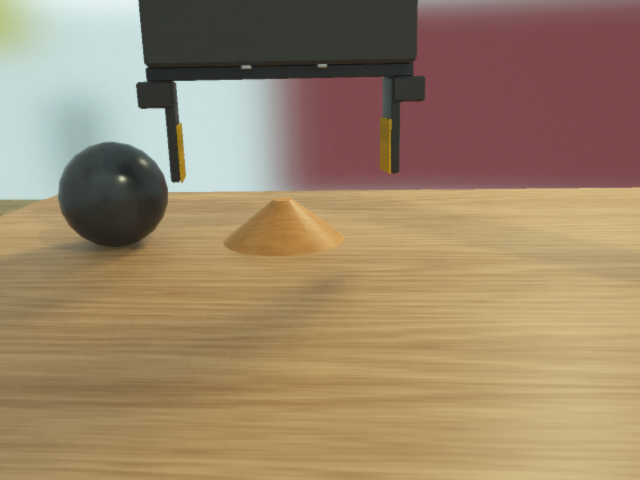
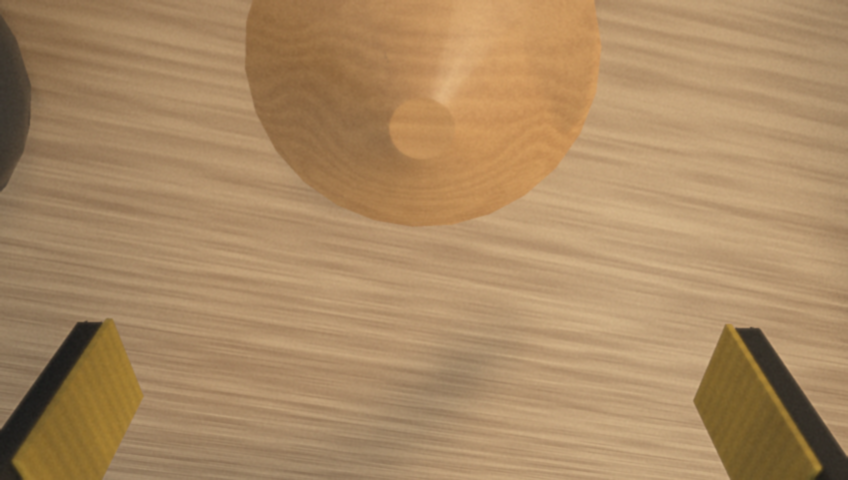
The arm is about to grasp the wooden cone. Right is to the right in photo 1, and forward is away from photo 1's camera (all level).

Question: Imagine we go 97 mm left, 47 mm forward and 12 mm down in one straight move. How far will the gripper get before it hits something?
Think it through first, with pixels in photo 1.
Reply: Path of the gripper's tip: (286, 175) to (121, 187)
Height above the table: 41 mm to 29 mm
After 25 mm, a finger hits the ball at (136, 177).
Answer: About 25 mm
